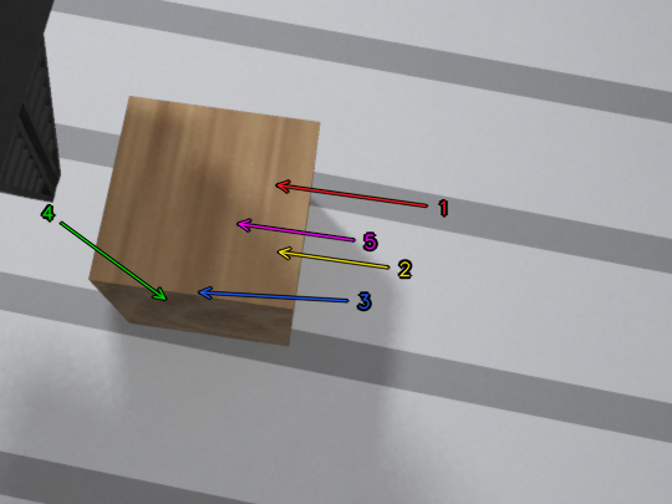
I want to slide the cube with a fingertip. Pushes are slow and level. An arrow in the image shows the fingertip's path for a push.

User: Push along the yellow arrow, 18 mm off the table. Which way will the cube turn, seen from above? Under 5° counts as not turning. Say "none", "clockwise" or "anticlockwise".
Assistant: none
